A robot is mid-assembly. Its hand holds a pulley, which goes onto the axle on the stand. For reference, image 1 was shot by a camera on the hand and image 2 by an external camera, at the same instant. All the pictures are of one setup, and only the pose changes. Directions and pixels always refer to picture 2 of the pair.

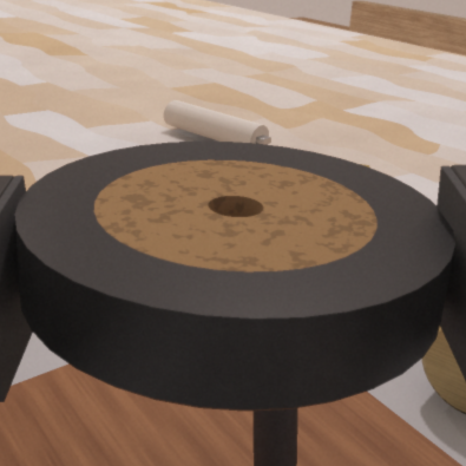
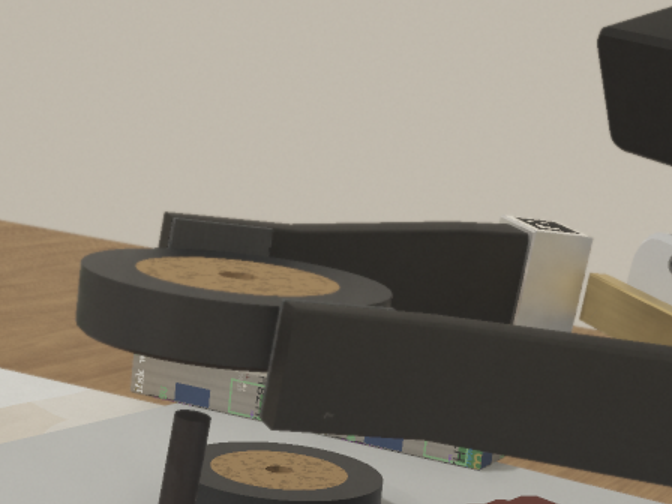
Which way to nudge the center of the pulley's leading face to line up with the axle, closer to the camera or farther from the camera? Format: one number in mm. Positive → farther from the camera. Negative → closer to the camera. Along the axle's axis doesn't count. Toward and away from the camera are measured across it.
5
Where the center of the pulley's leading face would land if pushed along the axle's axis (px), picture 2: [215, 427]

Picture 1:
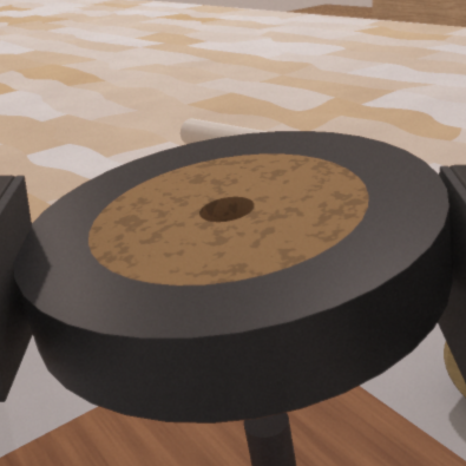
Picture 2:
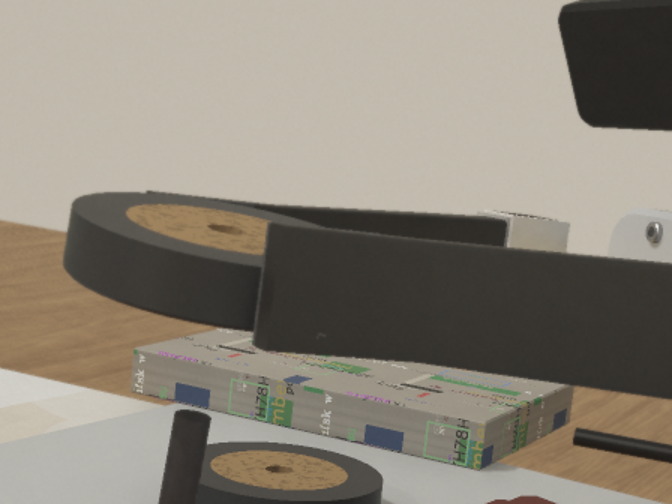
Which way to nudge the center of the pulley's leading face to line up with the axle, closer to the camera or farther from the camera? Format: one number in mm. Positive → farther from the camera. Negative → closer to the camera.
0
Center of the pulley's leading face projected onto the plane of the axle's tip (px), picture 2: [193, 416]

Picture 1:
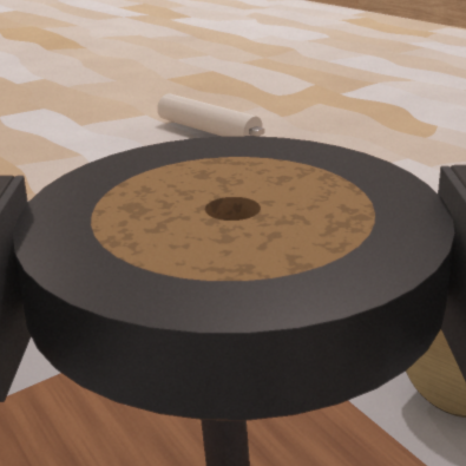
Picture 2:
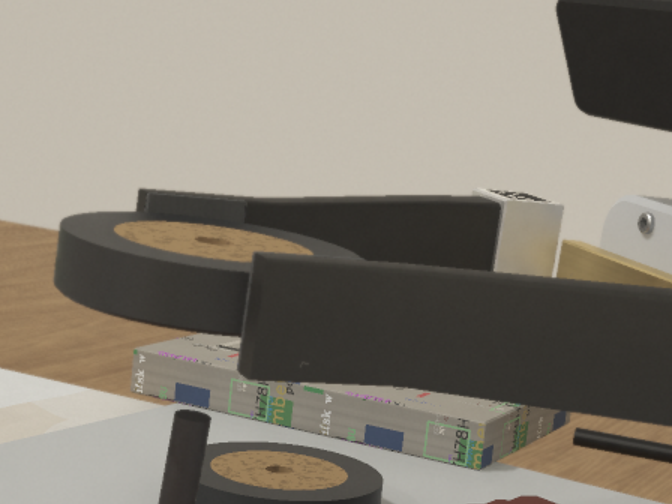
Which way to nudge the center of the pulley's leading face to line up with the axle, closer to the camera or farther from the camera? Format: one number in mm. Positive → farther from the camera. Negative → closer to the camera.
-3
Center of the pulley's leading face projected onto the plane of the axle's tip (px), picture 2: [186, 409]

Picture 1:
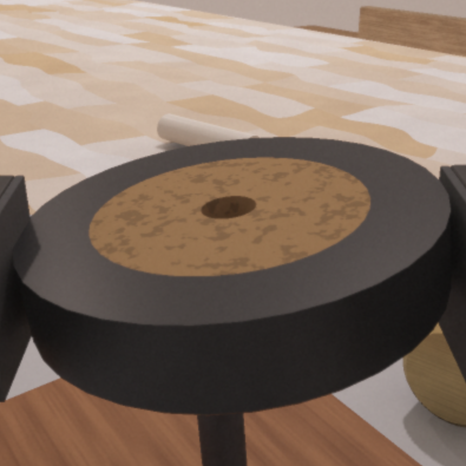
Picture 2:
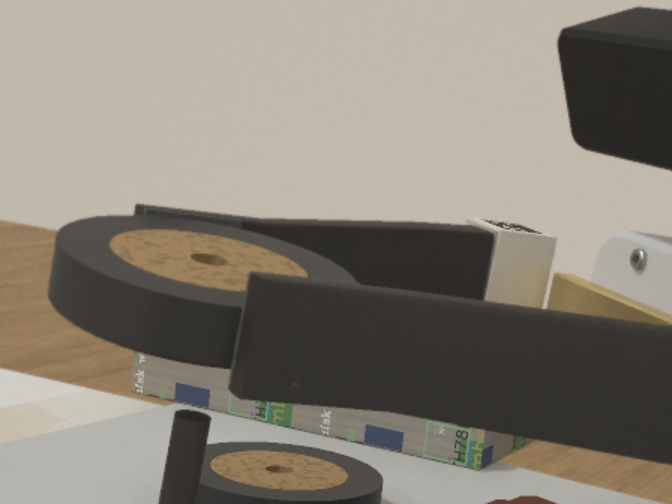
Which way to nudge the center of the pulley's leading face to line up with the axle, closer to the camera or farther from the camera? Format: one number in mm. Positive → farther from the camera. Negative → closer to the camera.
-4
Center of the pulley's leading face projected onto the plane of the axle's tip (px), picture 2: [182, 408]

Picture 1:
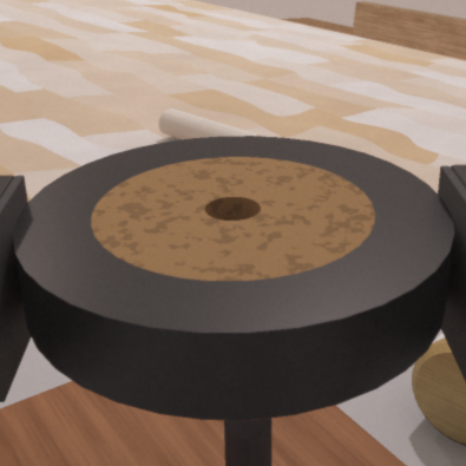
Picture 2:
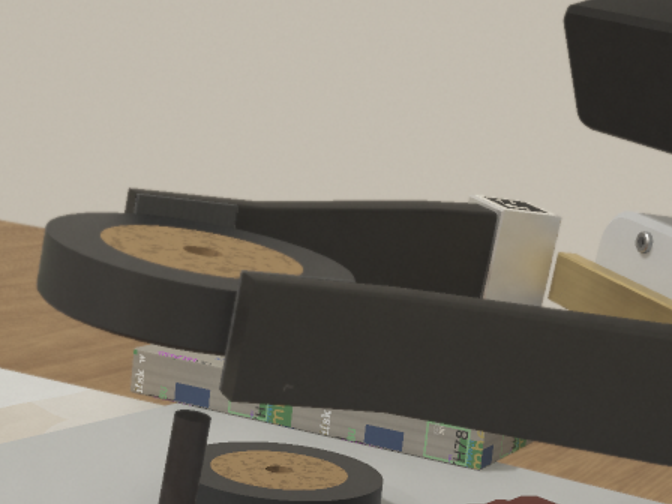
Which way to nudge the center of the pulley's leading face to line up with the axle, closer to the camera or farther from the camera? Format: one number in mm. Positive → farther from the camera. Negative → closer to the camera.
3
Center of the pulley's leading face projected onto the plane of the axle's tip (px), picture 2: [173, 417]

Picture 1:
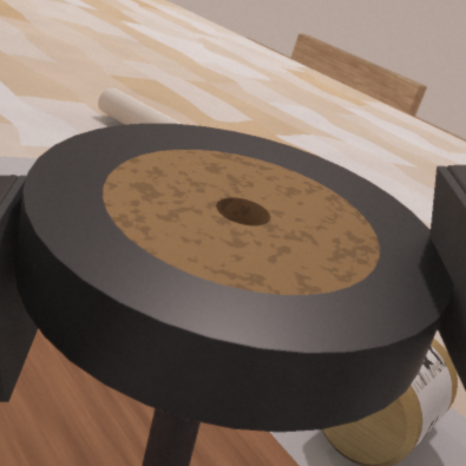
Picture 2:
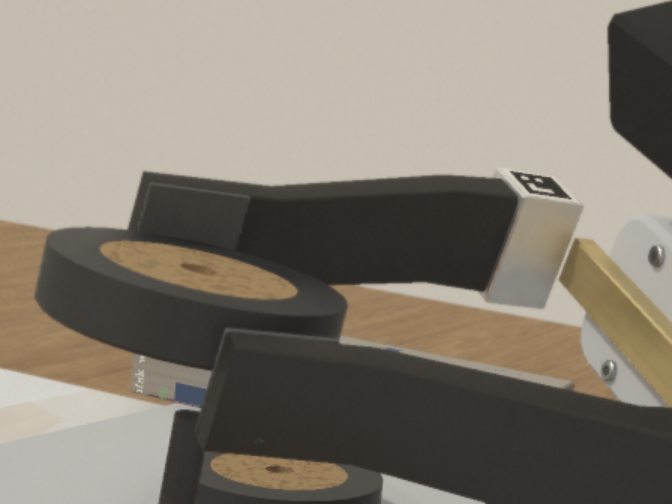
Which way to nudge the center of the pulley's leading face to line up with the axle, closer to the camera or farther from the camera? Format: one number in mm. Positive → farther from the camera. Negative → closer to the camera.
-1
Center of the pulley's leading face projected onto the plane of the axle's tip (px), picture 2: [171, 410]
